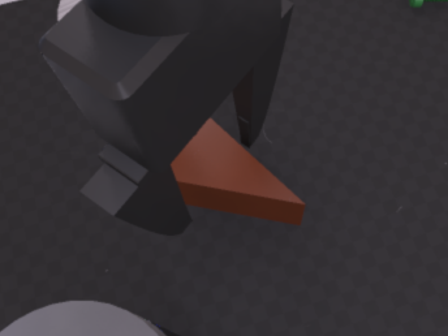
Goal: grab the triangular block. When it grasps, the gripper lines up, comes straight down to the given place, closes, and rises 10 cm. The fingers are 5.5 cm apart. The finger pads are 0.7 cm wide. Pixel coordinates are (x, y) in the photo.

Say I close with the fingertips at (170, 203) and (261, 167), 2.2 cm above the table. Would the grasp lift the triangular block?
Yes.
